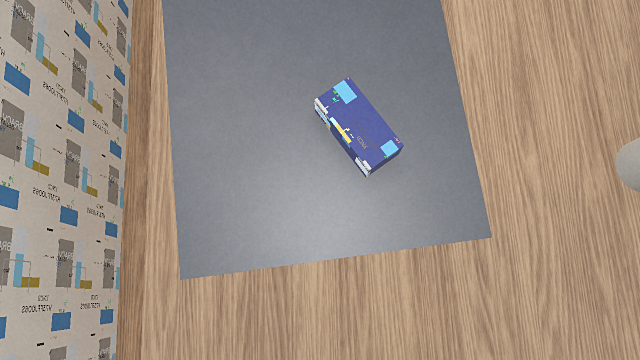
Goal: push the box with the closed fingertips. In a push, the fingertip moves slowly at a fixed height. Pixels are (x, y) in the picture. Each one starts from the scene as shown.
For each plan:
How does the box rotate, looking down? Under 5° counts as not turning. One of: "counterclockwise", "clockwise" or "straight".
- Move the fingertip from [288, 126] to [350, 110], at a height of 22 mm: clockwise
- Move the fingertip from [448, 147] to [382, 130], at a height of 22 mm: clockwise
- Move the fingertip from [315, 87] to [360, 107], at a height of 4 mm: clockwise
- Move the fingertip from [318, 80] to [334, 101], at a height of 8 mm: straight
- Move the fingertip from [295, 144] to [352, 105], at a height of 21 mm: clockwise
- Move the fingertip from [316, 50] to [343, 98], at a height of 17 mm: straight
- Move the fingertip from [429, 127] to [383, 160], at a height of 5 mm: clockwise
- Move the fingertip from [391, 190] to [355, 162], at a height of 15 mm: clockwise
